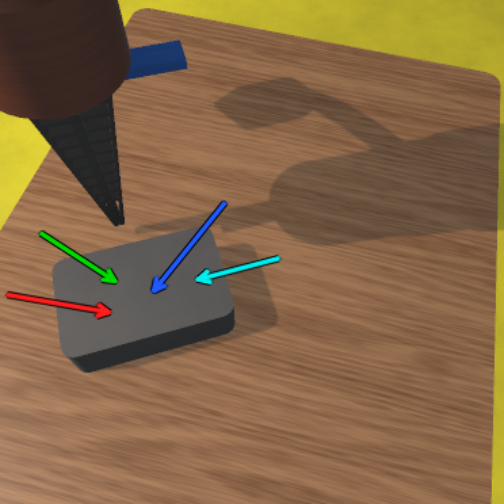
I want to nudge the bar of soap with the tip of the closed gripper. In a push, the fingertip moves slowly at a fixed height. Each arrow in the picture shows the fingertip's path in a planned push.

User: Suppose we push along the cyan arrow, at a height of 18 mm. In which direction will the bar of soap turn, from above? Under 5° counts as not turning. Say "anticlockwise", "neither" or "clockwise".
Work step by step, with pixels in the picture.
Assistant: The push goes from (278, 258) to (198, 279).
In the picture, it goes mostly left.
The center of mass is at (146, 297). Projected to the push's height, it's at (144, 293).
The push's line passes through the center of mass.
Pushing left, through the center of mass, slides it with almost no turn.
Answer: neither
